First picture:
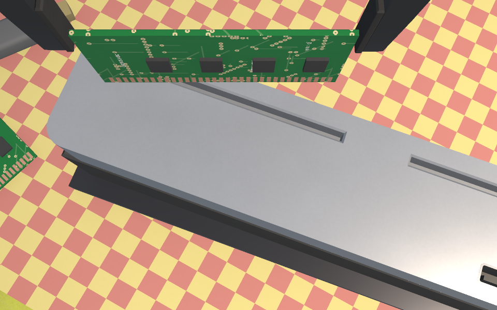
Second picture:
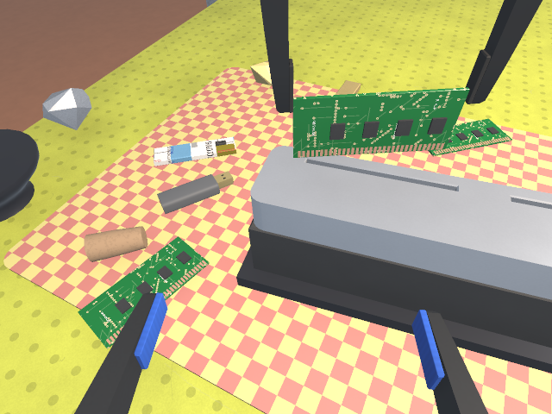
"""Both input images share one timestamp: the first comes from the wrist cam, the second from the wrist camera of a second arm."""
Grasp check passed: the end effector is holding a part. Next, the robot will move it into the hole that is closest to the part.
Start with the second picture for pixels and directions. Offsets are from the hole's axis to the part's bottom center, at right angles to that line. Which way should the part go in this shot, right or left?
It should go right.

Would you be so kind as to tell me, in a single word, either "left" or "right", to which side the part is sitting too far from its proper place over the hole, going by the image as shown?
left

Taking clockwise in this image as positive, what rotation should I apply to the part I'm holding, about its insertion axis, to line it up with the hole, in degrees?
+20°

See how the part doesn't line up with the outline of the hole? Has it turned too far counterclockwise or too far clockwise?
counterclockwise
